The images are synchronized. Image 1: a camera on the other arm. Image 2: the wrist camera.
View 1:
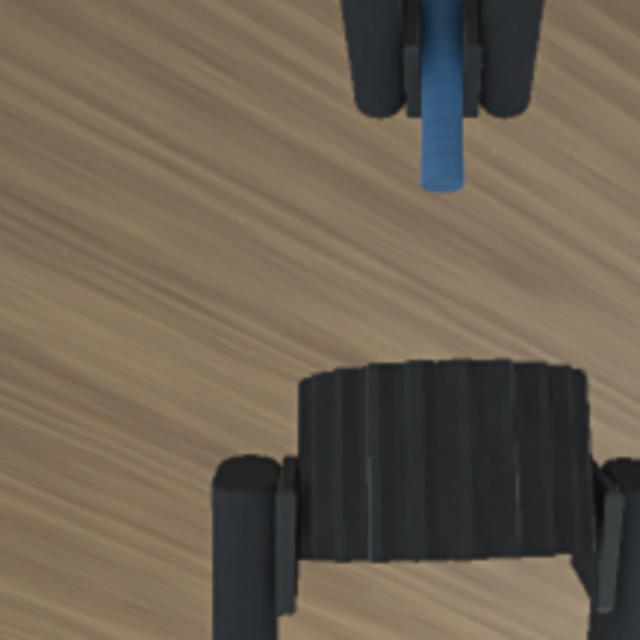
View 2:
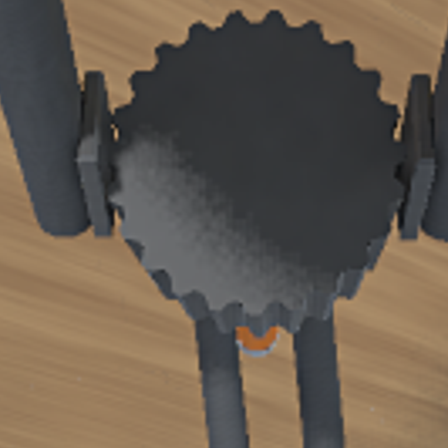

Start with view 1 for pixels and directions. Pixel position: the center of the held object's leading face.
[442, 381]

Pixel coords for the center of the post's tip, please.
[442, 185]

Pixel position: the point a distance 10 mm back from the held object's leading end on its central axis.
[445, 467]

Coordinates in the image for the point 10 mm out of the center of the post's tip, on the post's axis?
[442, 264]

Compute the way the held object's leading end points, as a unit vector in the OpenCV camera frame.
[-0.03, -0.98, 0.18]

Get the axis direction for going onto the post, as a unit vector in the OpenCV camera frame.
[0.00, -0.98, 0.19]

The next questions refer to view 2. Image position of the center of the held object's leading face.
[259, 207]

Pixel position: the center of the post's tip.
[258, 246]

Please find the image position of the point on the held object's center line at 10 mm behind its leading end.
[257, 186]

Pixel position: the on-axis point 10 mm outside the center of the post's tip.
[259, 232]

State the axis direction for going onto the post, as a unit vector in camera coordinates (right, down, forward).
[0.00, -0.02, 1.00]

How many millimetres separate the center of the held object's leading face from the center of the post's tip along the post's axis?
24.3 mm

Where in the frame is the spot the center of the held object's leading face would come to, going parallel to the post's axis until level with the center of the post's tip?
[258, 247]

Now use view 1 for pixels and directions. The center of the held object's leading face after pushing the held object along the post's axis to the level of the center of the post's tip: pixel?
[442, 185]

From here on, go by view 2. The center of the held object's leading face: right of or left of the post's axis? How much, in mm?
0.1 mm left
